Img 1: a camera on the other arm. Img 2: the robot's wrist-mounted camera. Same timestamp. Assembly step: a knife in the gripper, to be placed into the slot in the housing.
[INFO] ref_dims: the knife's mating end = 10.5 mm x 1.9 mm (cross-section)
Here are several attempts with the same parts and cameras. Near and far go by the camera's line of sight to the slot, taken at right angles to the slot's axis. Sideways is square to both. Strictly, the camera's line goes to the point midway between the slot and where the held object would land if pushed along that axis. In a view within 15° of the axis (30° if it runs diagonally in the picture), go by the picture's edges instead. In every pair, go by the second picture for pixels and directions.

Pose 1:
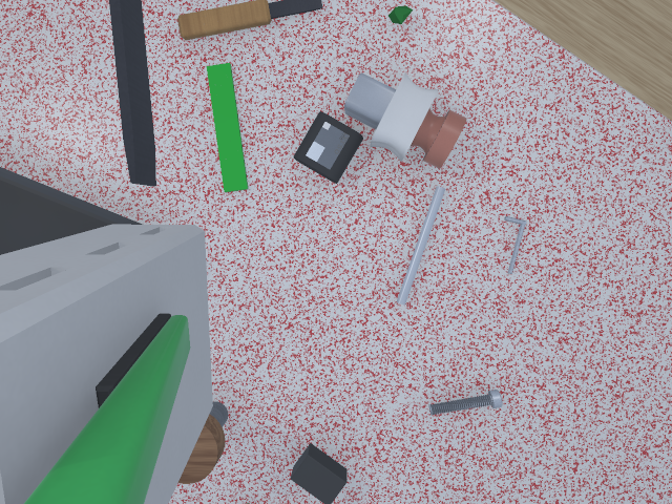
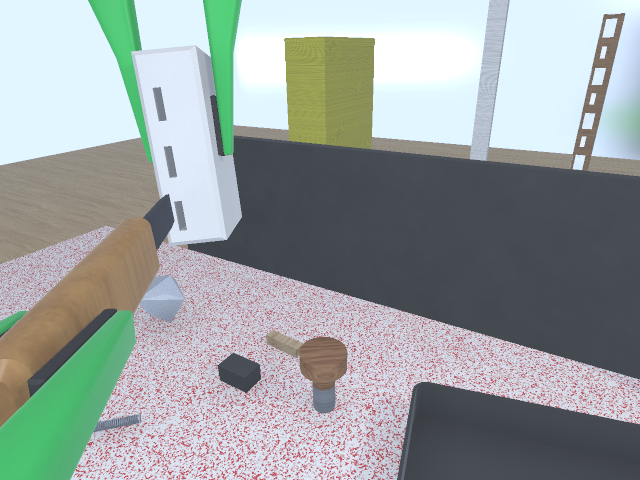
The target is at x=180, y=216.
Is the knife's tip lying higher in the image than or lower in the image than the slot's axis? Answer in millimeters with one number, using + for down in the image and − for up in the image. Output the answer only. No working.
-5.0

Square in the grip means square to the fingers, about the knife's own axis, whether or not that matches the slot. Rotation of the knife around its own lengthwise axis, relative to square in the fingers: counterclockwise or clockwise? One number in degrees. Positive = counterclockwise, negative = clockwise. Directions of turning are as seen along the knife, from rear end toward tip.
6

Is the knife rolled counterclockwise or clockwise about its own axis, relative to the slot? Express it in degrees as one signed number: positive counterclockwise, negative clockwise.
-1

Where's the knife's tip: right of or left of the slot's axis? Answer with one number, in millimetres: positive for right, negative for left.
-0.5

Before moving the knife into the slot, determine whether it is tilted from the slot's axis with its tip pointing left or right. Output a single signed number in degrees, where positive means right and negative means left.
-4

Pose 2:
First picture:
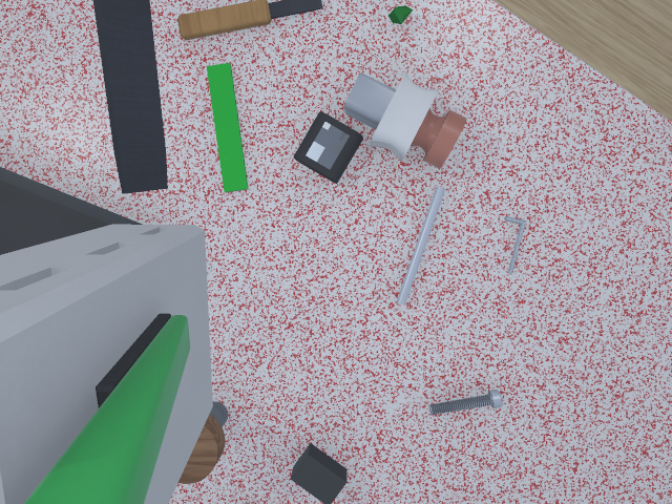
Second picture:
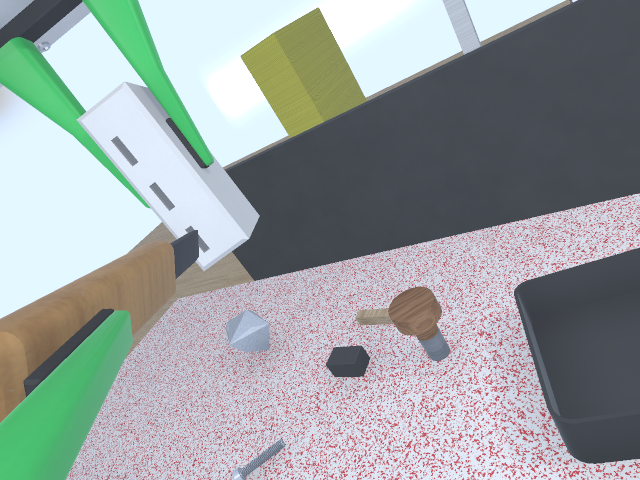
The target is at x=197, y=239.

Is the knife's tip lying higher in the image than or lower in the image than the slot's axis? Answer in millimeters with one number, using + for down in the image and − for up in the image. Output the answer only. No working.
-0.6

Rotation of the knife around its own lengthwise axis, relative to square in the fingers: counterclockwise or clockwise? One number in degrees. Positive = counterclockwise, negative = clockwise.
0

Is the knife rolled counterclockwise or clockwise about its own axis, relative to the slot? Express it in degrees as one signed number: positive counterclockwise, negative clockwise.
-36

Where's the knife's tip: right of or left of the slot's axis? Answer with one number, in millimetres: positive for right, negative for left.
1.9

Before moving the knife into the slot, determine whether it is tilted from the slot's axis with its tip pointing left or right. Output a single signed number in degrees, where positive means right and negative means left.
1

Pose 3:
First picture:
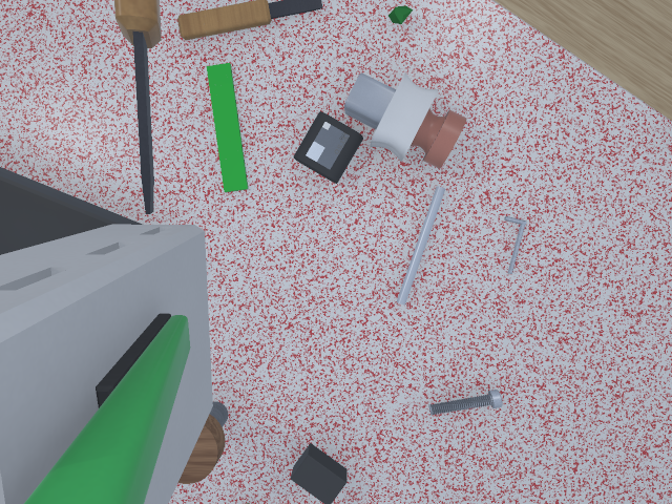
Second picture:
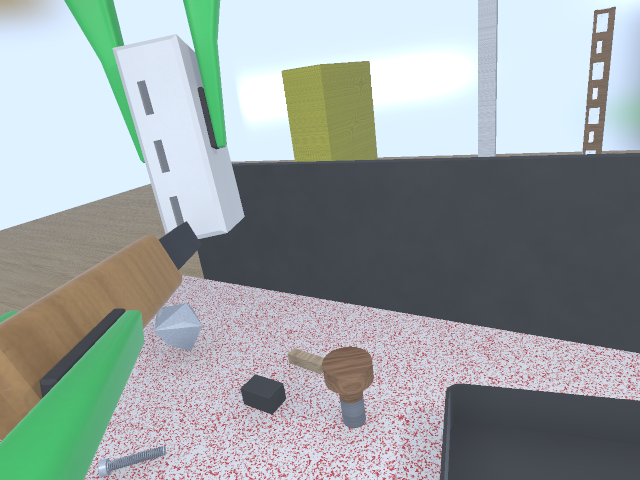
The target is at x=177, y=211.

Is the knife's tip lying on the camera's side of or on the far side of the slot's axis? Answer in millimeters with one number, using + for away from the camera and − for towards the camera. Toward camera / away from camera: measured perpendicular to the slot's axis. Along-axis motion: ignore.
-2.0

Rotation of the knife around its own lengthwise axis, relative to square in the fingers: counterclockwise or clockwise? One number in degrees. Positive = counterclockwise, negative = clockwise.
29

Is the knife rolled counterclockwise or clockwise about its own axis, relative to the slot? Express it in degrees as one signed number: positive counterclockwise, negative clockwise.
16

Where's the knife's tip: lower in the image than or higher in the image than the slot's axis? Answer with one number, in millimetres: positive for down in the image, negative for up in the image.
9.6

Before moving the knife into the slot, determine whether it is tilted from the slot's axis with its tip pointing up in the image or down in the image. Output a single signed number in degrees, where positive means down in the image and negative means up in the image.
-2

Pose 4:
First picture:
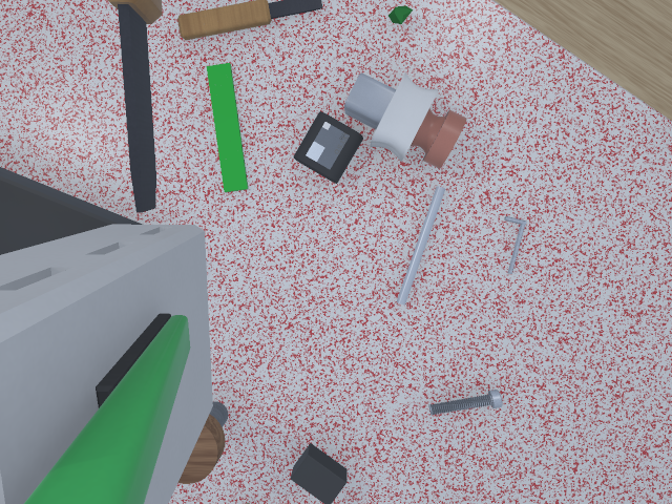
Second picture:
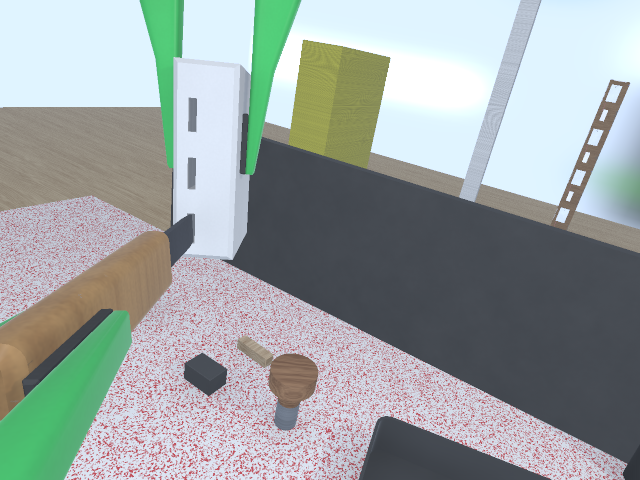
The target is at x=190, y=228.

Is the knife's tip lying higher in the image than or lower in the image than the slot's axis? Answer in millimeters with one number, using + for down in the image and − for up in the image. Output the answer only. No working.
-1.2

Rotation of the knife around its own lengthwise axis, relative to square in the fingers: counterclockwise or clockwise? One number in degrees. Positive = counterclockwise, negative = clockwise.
0

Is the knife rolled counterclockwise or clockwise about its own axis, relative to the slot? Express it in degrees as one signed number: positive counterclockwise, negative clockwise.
4

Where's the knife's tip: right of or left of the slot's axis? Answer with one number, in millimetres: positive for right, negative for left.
1.4

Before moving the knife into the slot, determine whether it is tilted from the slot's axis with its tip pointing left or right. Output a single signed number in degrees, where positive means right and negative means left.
0

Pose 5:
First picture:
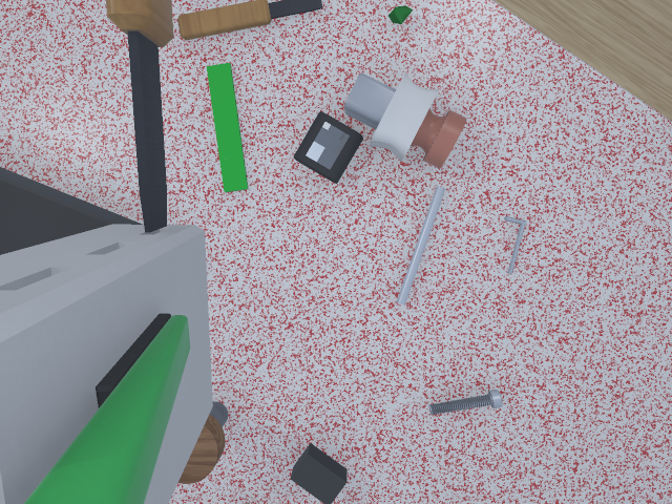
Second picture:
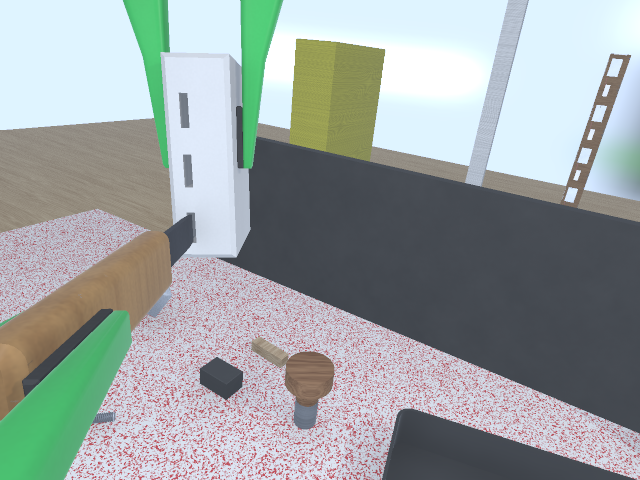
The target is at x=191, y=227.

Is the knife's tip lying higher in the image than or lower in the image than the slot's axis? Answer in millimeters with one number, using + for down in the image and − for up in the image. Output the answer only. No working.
0.0

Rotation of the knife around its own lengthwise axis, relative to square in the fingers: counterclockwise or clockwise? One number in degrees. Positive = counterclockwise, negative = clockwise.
0

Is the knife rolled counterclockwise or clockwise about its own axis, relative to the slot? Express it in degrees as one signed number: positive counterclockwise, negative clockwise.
0

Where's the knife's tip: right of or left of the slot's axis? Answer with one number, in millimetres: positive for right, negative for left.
0.0

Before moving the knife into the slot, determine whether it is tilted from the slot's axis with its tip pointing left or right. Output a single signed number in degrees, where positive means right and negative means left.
0
